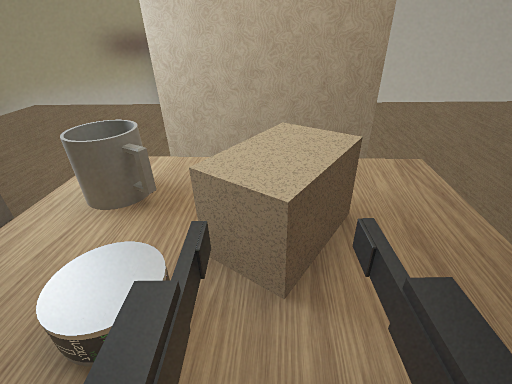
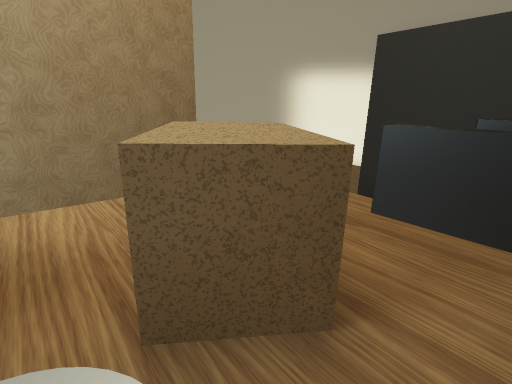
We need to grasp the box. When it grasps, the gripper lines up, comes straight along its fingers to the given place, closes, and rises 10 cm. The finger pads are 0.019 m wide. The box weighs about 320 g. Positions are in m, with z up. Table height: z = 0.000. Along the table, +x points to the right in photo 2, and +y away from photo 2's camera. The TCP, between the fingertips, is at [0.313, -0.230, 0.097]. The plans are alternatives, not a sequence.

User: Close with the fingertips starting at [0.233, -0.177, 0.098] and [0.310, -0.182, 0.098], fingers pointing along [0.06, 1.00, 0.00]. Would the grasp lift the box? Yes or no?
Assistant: No

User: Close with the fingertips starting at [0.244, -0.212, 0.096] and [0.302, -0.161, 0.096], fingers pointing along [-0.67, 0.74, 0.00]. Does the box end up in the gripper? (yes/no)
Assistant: no

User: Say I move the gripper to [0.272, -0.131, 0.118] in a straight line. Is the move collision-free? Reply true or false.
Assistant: true

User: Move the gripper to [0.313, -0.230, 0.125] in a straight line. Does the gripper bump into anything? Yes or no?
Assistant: No

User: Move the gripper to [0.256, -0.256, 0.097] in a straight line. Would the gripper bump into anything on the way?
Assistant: No
